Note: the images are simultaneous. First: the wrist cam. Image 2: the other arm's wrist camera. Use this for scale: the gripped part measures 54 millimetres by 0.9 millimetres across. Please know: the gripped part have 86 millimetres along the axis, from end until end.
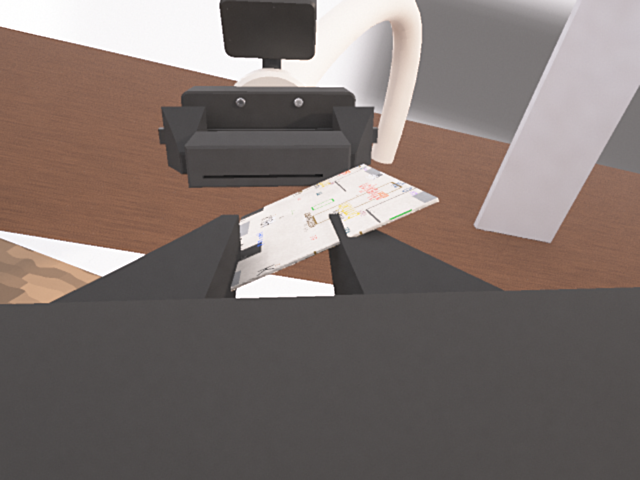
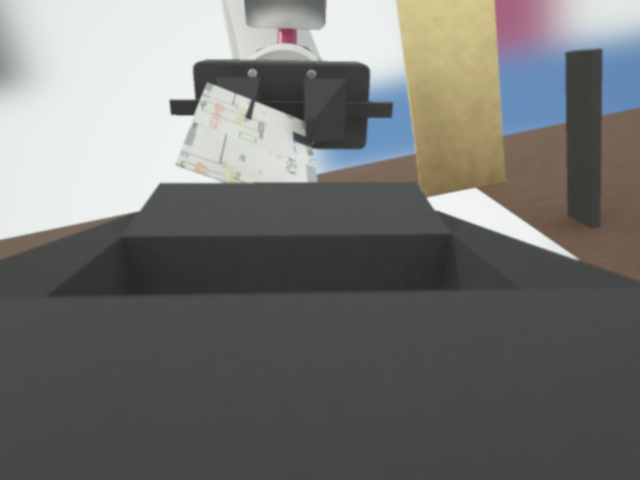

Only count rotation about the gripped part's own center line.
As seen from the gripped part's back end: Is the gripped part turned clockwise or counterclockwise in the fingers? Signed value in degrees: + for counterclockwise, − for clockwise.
23

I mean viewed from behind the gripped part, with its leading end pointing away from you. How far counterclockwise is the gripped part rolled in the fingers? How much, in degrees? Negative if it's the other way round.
23

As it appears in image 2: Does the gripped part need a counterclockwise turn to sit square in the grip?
yes

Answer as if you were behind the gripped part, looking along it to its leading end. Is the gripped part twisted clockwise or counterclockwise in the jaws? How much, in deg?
23 deg counterclockwise
